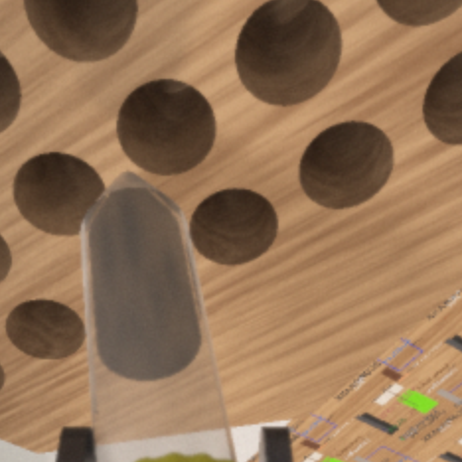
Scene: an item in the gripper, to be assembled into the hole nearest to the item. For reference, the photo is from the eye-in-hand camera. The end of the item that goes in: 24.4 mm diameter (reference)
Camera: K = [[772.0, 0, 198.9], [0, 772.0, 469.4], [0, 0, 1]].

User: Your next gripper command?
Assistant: Swing the item's tail end 5° left, pivoting on its tip. Shift the item 9.6 mm right and 2.4 mm toward the camera. Then push it straight in.
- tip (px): [127, 182]
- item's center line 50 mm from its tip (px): [145, 318]
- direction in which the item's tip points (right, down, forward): [-0.13, -0.78, 0.61]
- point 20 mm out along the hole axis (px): [167, 171]
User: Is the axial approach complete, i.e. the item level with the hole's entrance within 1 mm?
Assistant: no
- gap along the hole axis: 21.4 mm
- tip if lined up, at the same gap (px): [167, 174]
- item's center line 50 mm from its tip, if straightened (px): [122, 319]
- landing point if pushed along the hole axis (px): [129, 137]
